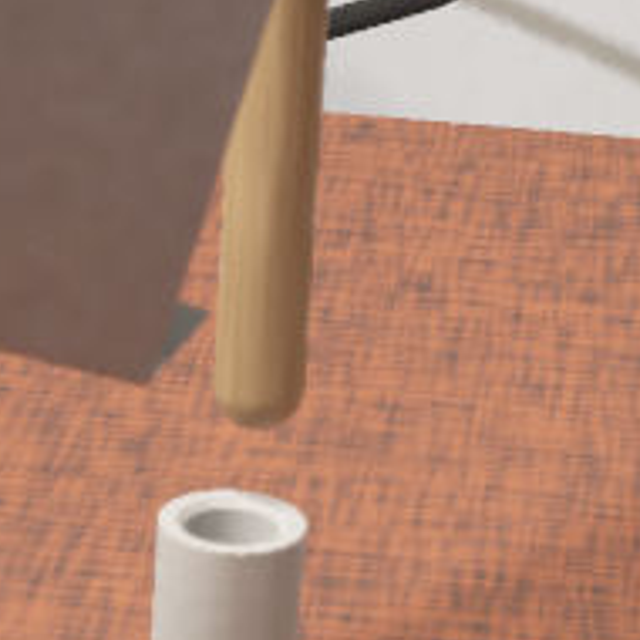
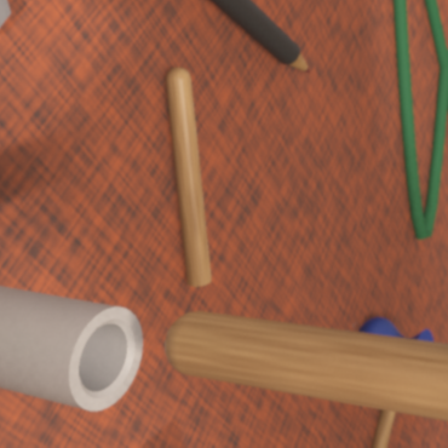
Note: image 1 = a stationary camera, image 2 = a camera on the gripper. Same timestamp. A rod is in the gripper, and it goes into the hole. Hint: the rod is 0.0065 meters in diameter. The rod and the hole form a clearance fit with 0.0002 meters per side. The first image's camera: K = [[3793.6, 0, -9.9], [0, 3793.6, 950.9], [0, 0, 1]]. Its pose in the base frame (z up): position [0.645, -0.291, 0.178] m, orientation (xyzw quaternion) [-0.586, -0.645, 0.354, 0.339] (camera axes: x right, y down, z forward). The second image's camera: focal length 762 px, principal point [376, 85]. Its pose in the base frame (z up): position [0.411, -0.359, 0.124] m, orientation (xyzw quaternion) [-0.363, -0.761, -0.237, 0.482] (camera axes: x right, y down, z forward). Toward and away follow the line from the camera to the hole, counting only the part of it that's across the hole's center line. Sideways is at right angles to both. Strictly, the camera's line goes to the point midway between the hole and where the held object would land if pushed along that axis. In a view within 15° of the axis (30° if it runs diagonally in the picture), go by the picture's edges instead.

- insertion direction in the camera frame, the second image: [-0.91, -0.01, 0.42]
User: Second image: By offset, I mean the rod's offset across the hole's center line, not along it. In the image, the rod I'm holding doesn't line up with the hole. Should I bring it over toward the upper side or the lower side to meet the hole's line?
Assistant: lower
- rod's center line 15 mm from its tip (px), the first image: [268, 225]
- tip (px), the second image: [172, 339]
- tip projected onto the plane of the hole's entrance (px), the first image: [252, 501]
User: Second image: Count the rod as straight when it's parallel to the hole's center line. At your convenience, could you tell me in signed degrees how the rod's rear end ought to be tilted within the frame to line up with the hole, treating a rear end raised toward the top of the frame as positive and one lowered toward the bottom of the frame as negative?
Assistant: -2°
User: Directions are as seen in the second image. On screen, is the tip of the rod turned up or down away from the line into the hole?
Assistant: down
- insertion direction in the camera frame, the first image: [-0.02, 0.85, 0.52]
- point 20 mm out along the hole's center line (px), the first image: [248, 256]
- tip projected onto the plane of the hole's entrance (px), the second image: [130, 331]
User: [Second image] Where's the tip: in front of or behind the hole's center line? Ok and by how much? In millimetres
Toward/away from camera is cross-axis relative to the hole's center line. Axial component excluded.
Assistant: 2 mm behind
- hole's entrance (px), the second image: [108, 358]
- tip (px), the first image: [257, 426]
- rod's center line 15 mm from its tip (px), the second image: [292, 357]
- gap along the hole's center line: 6 mm
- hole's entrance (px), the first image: [232, 521]
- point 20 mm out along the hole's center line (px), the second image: [265, 392]
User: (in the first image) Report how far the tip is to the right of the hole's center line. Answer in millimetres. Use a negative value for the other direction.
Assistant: 1
